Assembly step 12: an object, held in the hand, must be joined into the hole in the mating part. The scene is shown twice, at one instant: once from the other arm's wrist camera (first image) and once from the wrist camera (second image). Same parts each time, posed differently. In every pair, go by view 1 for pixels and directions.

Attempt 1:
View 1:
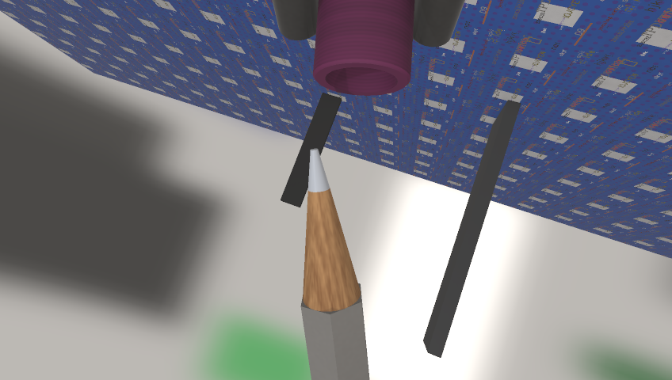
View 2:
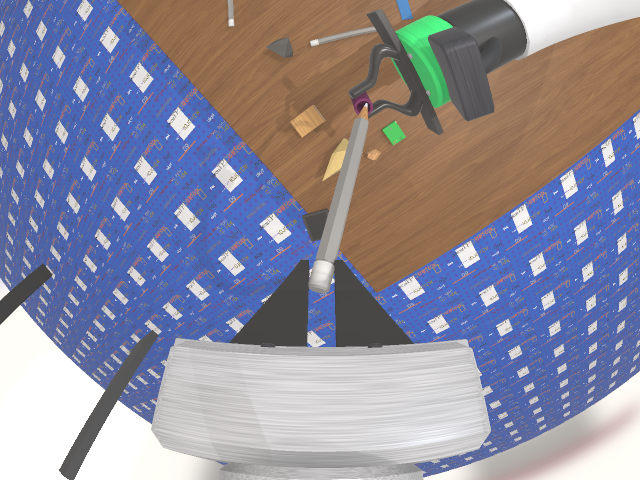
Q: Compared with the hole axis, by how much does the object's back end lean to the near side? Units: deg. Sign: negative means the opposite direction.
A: -23
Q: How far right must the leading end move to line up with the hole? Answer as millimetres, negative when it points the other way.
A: 6.0
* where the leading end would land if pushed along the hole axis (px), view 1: (320, 69)

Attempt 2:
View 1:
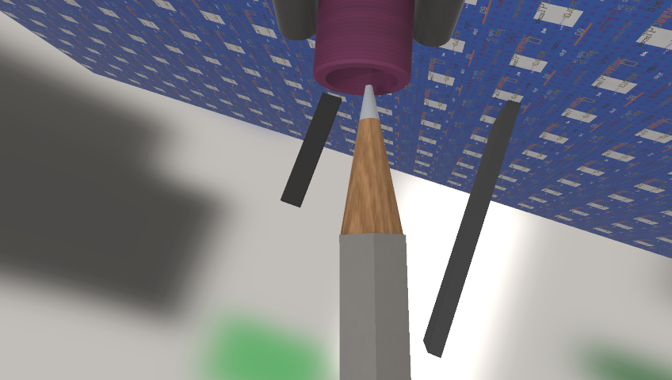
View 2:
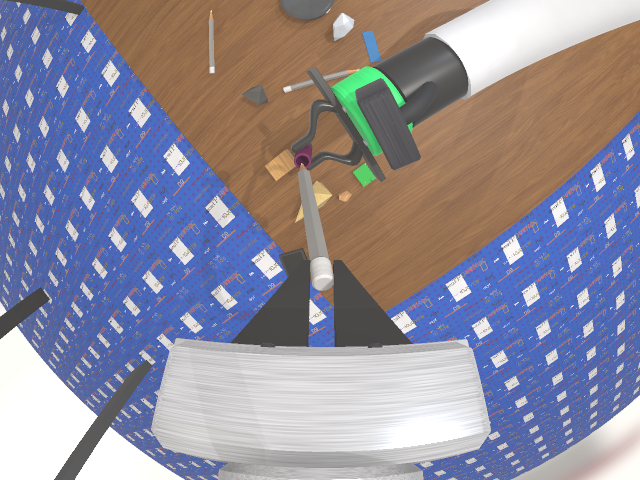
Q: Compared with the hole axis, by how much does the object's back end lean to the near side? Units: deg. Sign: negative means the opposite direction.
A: 6
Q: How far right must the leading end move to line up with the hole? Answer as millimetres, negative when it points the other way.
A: -1.2
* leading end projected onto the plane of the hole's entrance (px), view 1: (368, 84)
